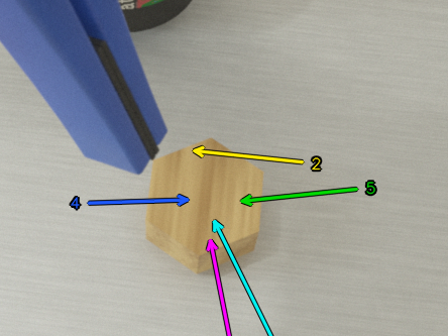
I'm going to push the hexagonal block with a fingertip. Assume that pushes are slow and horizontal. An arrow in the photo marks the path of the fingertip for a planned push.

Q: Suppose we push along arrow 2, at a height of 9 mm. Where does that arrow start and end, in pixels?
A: From (302, 162) to (194, 150)

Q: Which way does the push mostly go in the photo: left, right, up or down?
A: left

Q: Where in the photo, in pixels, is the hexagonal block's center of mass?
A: (204, 205)

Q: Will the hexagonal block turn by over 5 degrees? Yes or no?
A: Yes
